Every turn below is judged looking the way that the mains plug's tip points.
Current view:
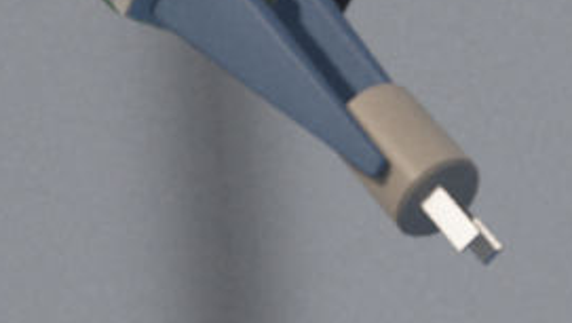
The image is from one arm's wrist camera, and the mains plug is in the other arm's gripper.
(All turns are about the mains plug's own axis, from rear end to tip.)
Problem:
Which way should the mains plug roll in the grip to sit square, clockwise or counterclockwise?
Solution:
clockwise
